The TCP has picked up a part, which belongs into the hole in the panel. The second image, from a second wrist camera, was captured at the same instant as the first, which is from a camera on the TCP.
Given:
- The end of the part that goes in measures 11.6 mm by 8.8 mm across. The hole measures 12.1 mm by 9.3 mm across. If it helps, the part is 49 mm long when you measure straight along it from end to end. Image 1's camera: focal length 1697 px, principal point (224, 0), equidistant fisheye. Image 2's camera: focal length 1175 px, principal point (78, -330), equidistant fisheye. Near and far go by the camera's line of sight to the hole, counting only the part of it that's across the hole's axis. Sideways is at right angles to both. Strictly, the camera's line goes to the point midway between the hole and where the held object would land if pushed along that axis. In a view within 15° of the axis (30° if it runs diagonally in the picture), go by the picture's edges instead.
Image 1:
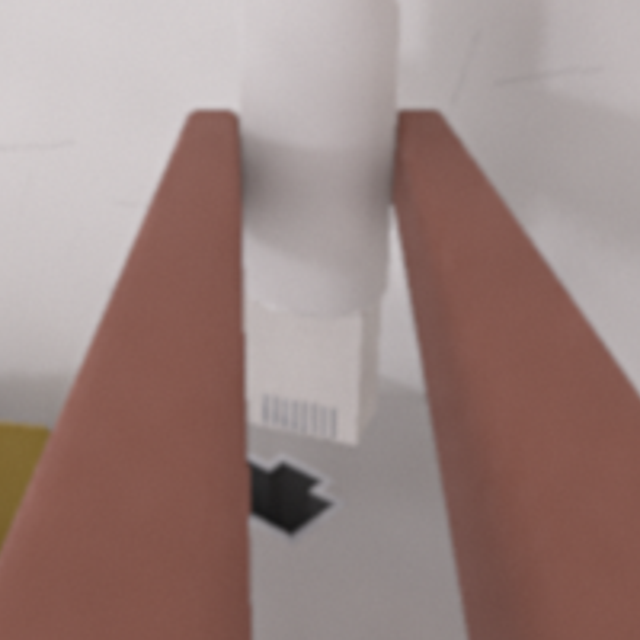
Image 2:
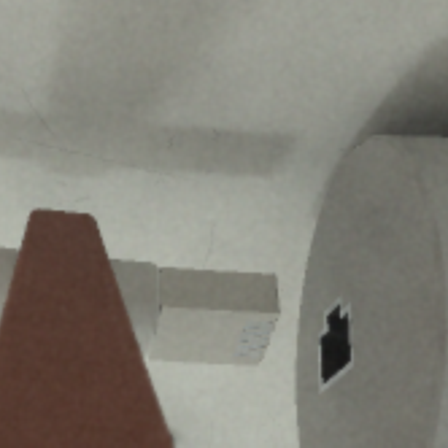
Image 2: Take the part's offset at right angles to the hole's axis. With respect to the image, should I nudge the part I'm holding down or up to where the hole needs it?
down

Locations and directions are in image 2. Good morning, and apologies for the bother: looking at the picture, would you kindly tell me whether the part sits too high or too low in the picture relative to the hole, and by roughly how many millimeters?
Too high, by 4 mm

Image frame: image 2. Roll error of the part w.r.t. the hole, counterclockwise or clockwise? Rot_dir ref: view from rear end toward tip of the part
counterclockwise

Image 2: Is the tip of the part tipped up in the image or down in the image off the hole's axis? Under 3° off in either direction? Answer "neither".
neither

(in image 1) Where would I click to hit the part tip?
(310, 417)

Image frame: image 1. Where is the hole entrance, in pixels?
(267, 496)

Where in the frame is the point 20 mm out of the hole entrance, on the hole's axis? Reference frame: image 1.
(271, 333)

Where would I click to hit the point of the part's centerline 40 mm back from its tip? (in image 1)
(319, 40)

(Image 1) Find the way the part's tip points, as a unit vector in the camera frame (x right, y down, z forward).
[0.00, 0.94, 0.34]

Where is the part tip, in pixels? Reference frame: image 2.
(268, 320)

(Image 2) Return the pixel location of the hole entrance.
(335, 349)

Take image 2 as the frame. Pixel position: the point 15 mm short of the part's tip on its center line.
(152, 313)

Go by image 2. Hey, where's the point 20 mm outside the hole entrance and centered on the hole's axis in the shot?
(184, 344)

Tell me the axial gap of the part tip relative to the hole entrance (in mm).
10 mm

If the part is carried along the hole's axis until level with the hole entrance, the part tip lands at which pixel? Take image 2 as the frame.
(340, 322)

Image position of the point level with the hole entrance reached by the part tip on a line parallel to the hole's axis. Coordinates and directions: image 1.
(307, 493)
